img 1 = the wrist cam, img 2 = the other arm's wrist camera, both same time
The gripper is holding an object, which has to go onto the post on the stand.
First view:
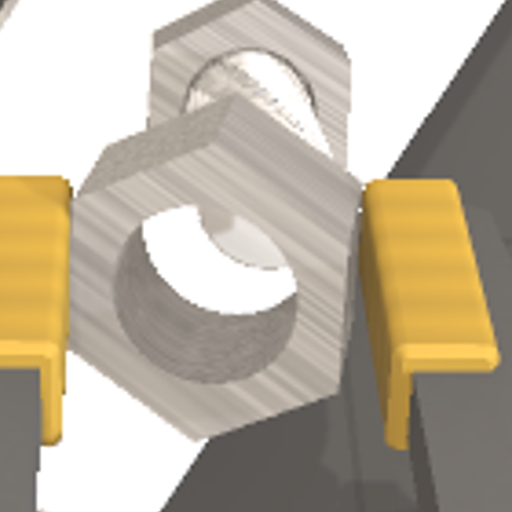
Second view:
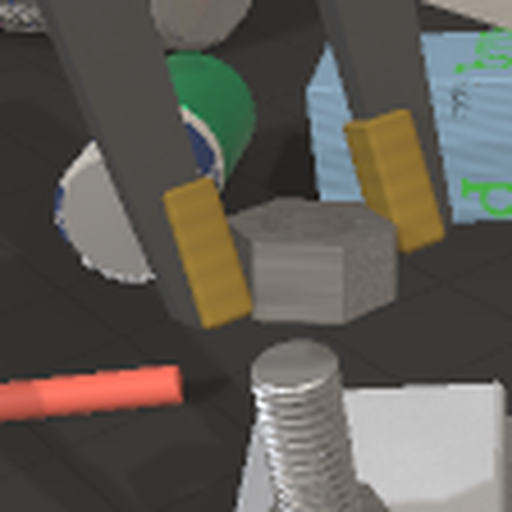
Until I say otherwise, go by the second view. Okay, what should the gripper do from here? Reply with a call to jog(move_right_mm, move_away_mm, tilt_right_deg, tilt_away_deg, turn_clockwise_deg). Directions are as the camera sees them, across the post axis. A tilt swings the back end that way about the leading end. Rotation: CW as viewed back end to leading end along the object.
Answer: jog(-2.9, -0.9, -8, -12, 0)
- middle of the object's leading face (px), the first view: (228, 231)
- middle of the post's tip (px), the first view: (269, 199)
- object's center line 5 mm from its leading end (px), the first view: (214, 268)
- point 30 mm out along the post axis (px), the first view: (310, 377)
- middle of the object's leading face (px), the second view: (309, 297)
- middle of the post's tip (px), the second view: (293, 364)
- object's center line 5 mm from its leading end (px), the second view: (309, 253)
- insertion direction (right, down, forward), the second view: [0.04, 0.82, 0.58]
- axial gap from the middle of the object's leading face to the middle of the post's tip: 7.5 mm
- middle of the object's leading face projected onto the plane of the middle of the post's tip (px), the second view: (318, 355)
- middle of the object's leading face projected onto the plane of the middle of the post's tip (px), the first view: (223, 196)
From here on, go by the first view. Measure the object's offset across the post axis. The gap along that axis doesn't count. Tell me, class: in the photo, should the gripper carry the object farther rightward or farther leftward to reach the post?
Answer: It should carry it farther rightward.
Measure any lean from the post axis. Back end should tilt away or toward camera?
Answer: toward
